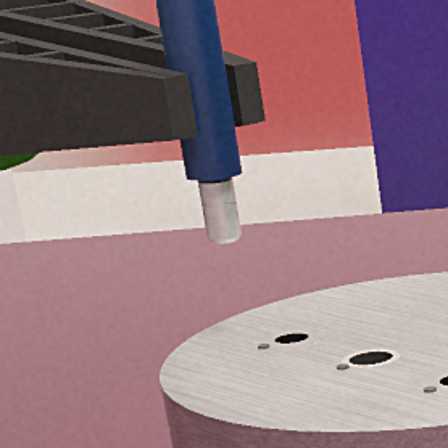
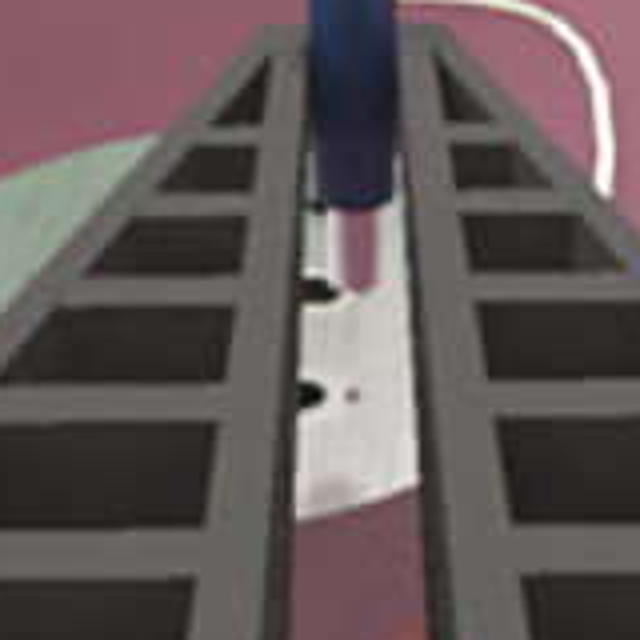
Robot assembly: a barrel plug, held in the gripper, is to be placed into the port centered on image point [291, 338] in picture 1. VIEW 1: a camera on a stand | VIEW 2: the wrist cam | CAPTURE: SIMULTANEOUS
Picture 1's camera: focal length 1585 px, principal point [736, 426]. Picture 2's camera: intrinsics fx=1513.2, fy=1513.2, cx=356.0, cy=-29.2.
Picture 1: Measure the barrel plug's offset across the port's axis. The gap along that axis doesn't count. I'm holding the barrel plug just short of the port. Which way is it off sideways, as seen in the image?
Left.
